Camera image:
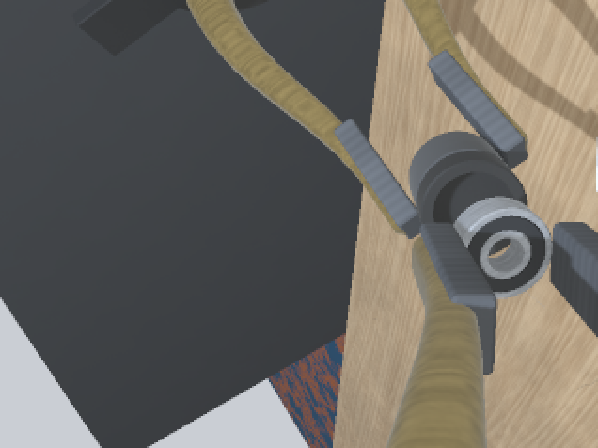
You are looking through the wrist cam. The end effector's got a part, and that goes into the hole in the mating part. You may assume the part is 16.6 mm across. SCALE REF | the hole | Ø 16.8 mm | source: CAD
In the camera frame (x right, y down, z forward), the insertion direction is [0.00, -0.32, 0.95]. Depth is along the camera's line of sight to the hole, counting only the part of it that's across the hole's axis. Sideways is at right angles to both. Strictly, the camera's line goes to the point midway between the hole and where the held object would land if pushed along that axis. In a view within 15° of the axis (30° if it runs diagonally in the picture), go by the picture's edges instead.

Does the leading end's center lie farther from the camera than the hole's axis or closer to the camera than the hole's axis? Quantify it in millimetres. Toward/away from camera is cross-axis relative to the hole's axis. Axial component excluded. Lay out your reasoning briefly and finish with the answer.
Leading end at [493, 241], hole at [474, 211]
Gap along the axis ≈ 18.4 mm
Pushed straight in, it lands at [472, 203]
Its miss has a component of 8.0 px closer to the camera
Scale that way ≈ 4.57 px/mm
Offset = 8.0 / 4.57 = 1.8 mm
=> 1.8 mm closer

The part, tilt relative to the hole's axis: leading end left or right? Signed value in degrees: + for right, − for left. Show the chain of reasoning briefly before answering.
Leading end at [493, 241]
10 mm back along its center line: [516, 266]
If it were straight, that would be at [508, 267]
The difference has a component of 7.6 px right
At about 6.33 px/mm, that's 7.6 / 6.33 = 1.2 mm
Its tail end leans asin(1.2 / 10) = 7° that way, so its leading end points left
=> -7

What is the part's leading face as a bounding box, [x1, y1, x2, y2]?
[447, 197, 538, 283]

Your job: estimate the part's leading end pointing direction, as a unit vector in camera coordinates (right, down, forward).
[-0.13, -0.31, 0.94]

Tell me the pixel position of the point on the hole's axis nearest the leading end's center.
[495, 250]

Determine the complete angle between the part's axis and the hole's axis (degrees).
8
